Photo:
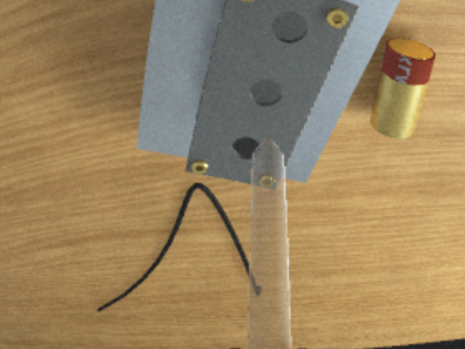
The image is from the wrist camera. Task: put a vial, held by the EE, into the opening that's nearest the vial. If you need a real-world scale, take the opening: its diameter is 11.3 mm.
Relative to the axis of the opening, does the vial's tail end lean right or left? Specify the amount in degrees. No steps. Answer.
0°

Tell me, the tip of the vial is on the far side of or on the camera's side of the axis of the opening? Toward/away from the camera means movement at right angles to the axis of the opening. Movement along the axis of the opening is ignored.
Camera's side

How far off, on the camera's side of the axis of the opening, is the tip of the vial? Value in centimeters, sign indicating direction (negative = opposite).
0.40
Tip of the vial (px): [267, 139]
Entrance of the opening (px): [265, 93]
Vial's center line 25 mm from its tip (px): [268, 203]
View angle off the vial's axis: 38°
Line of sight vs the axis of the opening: 32°
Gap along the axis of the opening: 3.22 cm
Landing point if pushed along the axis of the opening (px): [266, 83]
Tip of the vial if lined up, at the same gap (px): [266, 150]
